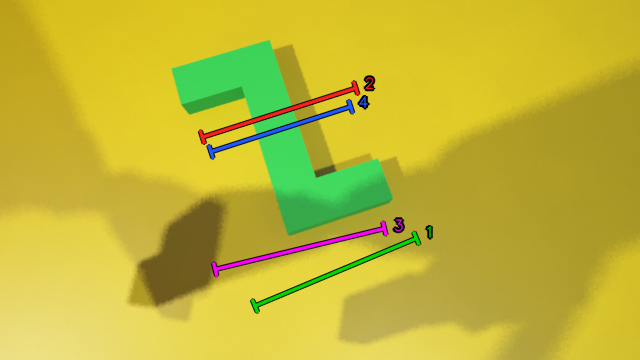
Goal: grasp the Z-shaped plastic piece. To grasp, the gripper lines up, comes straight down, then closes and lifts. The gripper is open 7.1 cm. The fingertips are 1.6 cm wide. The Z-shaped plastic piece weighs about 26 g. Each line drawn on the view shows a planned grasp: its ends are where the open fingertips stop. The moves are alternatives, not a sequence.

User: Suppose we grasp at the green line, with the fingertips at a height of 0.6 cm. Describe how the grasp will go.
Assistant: The fingers miss it, and close on air.

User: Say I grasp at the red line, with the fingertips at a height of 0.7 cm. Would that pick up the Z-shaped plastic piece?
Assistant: Yes.

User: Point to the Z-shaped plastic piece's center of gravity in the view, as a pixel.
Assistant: [279, 135]
